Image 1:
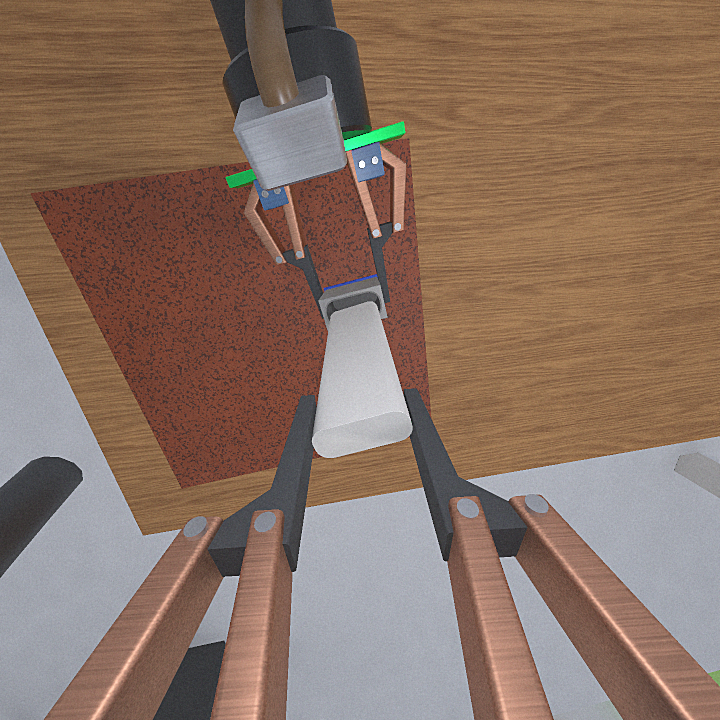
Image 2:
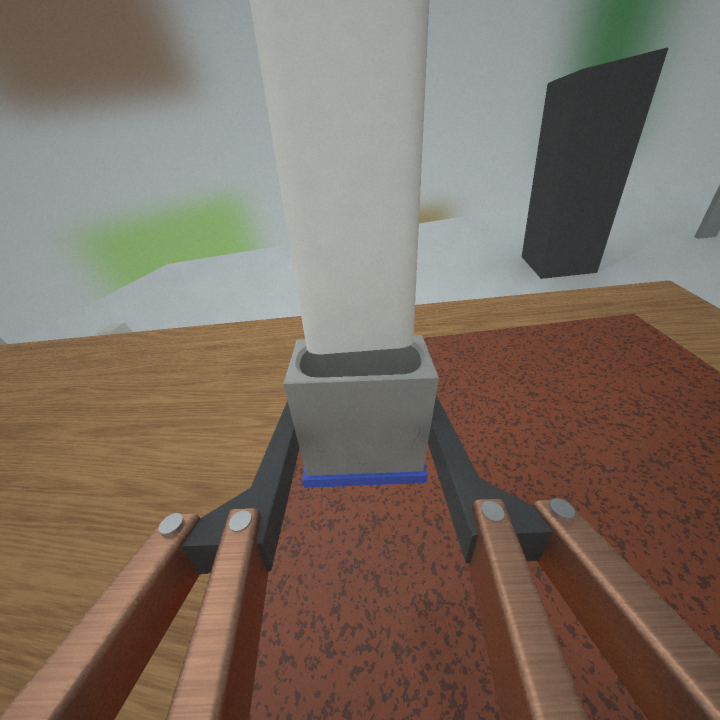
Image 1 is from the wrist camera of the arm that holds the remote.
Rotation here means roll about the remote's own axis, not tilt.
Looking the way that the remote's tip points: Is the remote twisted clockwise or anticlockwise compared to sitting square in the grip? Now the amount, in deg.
14° anticlockwise

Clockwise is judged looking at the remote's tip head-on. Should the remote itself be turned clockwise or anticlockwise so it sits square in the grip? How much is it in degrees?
14° anticlockwise

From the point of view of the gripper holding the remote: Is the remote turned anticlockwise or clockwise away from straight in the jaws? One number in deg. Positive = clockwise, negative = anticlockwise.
-14

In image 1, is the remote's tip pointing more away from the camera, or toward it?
away

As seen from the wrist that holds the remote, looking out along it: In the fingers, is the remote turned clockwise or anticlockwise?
anticlockwise
